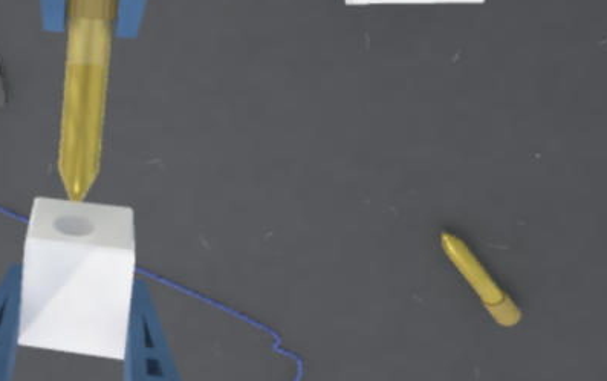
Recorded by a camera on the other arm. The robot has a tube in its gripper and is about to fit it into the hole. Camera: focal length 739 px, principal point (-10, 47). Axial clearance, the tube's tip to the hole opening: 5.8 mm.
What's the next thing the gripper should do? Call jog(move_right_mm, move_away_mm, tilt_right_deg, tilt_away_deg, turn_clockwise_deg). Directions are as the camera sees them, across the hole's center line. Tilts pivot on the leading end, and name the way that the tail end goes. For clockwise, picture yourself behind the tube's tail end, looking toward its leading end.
jog(0.0, 0.0, 0, 0, 0)
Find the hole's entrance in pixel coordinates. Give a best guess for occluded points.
(73, 225)
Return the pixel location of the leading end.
(75, 201)
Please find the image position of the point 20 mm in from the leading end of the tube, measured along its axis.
(82, 116)
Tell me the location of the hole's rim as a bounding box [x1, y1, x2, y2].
[52, 215, 94, 236]
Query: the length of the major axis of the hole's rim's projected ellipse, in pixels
42
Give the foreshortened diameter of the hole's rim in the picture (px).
20
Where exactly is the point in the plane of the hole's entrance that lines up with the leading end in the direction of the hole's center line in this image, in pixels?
(73, 225)
